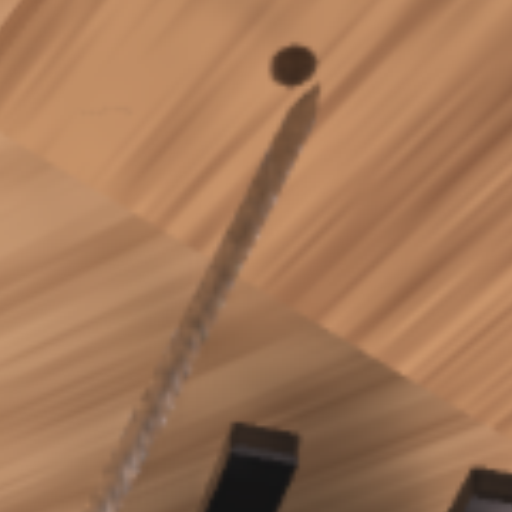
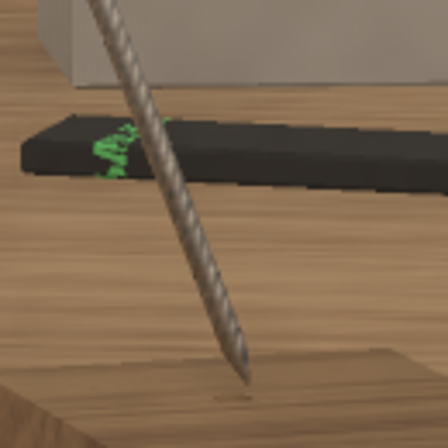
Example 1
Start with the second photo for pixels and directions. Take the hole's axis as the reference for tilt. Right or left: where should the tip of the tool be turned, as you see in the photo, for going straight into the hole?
left
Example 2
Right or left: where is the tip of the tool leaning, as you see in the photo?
right
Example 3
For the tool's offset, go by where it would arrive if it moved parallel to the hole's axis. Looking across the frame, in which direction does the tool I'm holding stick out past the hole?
To the right.
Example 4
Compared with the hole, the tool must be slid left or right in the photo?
Left
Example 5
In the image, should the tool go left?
Yes
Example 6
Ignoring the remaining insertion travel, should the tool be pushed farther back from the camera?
Yes.
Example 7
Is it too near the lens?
Yes
